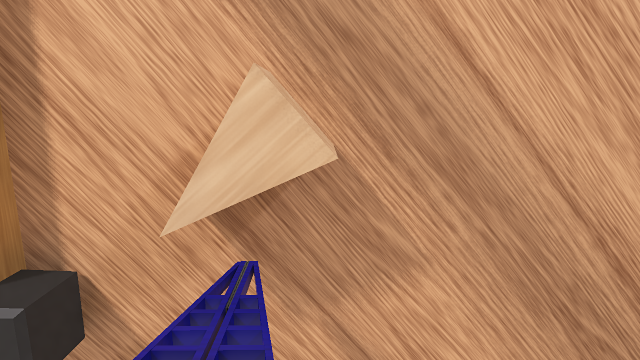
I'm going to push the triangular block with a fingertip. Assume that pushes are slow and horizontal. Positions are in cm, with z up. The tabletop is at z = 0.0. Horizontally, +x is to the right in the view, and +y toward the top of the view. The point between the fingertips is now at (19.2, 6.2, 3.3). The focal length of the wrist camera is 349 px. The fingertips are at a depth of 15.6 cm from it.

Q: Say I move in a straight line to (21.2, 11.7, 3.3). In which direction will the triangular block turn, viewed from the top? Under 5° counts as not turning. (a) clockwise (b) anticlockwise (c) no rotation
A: b

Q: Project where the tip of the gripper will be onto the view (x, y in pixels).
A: (290, 142)

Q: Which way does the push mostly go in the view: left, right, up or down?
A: up

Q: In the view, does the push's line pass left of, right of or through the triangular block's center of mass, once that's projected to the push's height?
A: Right of it

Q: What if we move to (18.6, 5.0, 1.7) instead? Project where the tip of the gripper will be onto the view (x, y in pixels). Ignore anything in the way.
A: (243, 274)

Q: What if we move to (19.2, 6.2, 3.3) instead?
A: (248, 265)

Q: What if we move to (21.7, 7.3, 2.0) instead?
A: (305, 233)

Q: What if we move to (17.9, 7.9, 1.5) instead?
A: (226, 217)

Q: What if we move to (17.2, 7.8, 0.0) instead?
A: (220, 210)

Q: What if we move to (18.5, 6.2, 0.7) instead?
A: (244, 242)
